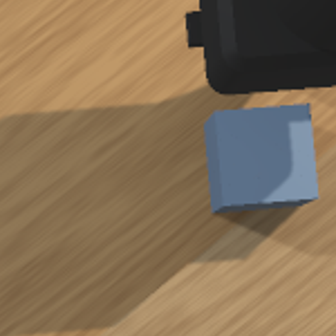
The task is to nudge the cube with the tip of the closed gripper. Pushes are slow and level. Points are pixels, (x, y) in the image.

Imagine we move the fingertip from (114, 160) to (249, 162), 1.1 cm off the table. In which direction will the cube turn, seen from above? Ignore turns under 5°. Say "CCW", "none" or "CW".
none
